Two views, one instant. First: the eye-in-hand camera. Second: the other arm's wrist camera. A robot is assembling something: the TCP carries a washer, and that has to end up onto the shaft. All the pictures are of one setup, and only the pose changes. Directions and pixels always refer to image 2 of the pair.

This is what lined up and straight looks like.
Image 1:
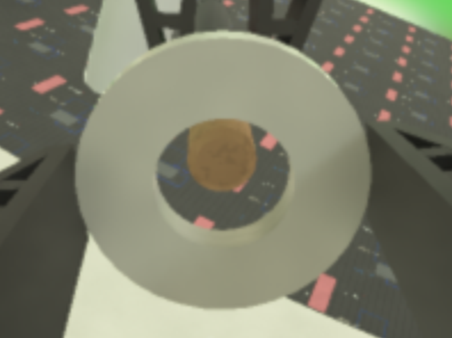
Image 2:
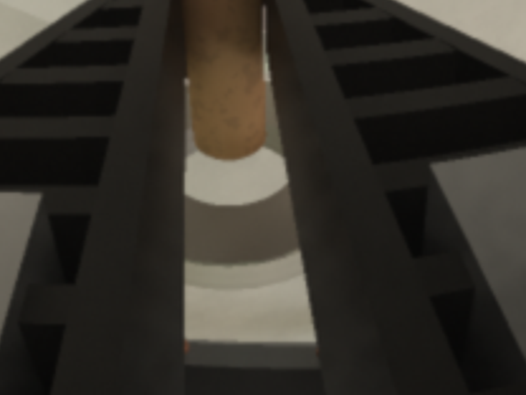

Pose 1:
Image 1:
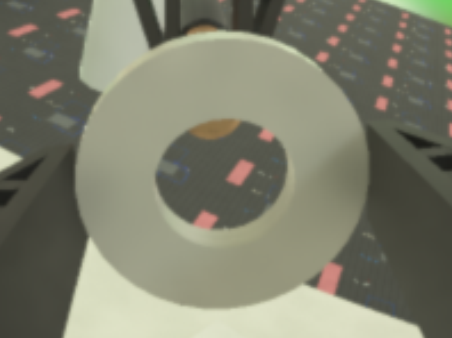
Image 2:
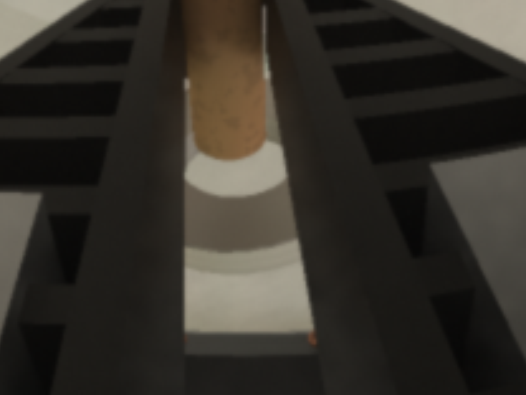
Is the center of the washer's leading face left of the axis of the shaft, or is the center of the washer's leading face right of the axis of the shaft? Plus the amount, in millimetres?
right, 1 mm
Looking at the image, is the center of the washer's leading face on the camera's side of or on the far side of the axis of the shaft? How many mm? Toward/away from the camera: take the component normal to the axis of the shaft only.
far side, 7 mm
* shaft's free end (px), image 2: (230, 142)
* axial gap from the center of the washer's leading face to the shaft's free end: 8 mm

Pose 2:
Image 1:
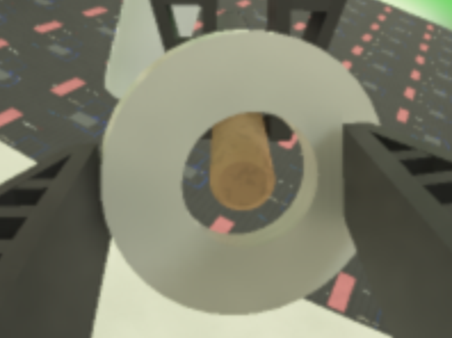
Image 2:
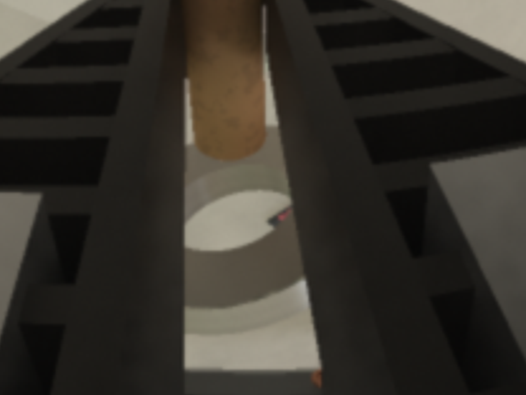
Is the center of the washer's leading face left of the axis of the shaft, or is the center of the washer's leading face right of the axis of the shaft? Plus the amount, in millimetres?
left, 1 mm
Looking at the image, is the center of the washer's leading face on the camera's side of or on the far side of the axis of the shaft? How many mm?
camera's side, 5 mm
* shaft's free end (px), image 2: (230, 142)
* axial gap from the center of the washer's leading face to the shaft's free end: 8 mm
